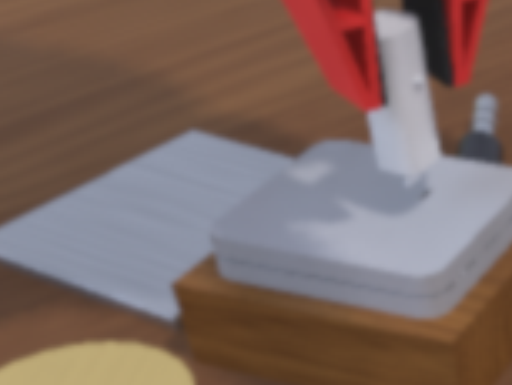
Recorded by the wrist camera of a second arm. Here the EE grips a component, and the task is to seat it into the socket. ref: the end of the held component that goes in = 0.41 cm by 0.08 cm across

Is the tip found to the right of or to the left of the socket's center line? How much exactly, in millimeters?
Left, 2.0 mm

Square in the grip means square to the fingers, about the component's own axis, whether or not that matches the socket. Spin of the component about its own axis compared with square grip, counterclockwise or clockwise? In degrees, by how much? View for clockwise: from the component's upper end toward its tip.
Can't tell exactly from this view: somewhere between 20° counterclockwise and 92° counterclockwise. I'd look again from closer, or from another side.

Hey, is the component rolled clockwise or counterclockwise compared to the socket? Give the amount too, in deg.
Hard to tell from this view: probably between 46° clockwise and 26° counterclockwise. I'd look again from closer, or from another side.

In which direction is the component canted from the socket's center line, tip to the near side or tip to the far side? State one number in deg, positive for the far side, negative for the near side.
3

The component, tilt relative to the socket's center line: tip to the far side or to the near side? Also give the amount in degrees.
Far side, 3°

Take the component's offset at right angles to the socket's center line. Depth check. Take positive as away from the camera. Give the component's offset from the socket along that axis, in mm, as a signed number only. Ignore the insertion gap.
-6.2
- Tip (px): [413, 181]
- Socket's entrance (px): [425, 194]
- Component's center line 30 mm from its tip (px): [385, 31]

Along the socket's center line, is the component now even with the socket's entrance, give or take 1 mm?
No
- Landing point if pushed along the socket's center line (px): [417, 209]
